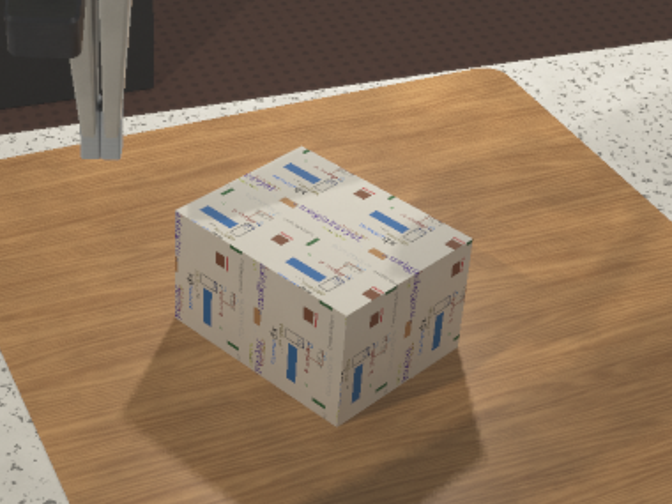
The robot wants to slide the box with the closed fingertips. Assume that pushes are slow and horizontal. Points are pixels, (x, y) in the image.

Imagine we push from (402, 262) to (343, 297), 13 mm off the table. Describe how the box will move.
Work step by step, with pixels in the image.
In the image, it goes mostly left.
The center of mass is at (318, 279). Projected to the push's height, it's at (316, 313).
The push's line passes through the center of mass.
Pushing left, through the center of mass, slides it with almost no turn.
Answer: It slides along with almost no turn.
